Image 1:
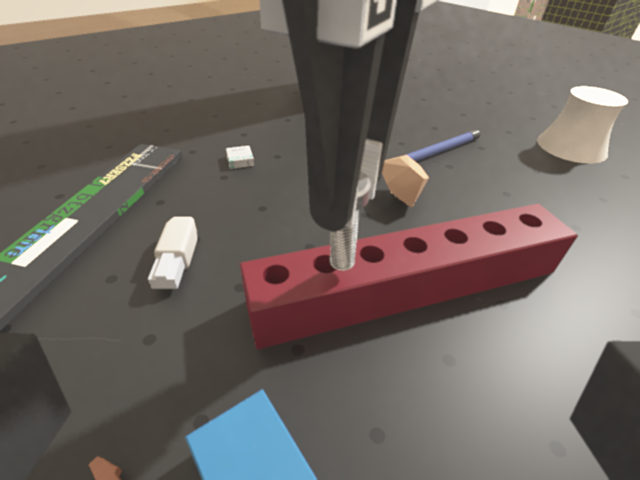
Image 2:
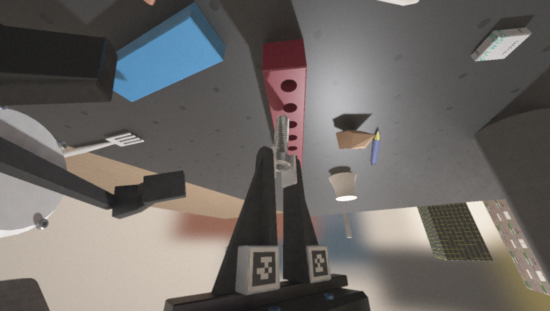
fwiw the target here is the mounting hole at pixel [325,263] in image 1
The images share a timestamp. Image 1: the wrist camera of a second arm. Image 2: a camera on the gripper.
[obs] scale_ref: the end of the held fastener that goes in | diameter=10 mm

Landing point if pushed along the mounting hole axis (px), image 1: (341, 271)
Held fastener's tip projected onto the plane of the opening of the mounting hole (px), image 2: (282, 112)
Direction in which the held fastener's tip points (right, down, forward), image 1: [0.01, 0.67, 0.74]

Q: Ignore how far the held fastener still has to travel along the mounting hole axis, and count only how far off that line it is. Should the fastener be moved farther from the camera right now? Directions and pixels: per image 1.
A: Yes

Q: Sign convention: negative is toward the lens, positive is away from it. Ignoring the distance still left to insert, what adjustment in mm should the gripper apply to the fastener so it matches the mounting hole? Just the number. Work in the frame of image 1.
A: 4
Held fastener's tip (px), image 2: (282, 118)
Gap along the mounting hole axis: 6 mm

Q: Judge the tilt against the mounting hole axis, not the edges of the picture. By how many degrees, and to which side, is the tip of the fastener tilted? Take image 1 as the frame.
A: 2° to the right

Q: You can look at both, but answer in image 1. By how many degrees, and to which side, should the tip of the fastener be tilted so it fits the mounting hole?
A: 2° to the left
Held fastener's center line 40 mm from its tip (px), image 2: (279, 165)
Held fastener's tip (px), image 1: (342, 261)
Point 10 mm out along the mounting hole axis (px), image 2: (290, 118)
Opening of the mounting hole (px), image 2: (290, 108)

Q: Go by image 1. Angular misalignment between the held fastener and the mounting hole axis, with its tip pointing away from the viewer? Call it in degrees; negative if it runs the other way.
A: 6
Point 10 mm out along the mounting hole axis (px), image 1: (326, 246)
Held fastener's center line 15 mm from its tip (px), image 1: (343, 236)
